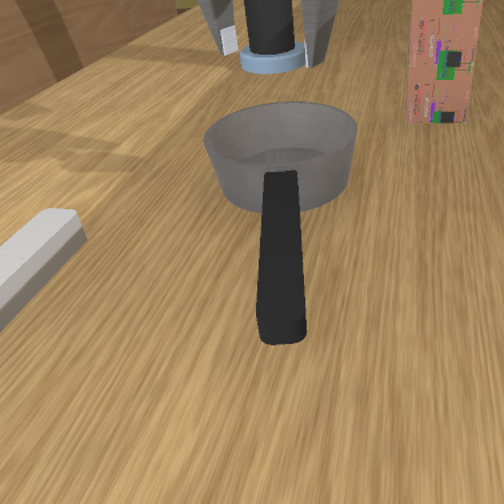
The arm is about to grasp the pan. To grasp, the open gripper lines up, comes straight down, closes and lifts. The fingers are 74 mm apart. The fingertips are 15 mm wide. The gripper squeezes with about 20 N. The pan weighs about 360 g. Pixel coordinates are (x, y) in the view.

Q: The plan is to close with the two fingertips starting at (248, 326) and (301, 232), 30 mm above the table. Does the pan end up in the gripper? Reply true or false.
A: false
